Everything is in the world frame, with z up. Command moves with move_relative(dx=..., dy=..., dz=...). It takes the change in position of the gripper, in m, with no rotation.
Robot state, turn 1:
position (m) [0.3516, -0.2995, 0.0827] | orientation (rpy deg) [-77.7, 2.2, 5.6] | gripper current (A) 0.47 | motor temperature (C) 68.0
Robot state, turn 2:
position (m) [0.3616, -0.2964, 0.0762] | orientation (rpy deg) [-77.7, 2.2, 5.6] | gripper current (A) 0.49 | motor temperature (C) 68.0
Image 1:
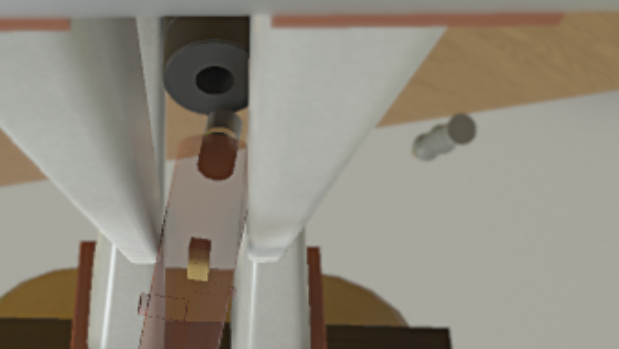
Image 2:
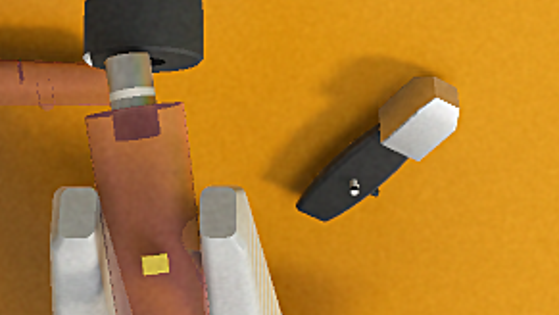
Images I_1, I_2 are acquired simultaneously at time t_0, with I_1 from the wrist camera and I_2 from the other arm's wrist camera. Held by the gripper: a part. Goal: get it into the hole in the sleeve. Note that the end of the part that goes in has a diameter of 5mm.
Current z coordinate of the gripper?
0.0762
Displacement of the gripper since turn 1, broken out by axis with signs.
[0.0100, 0.0031, -0.0065]
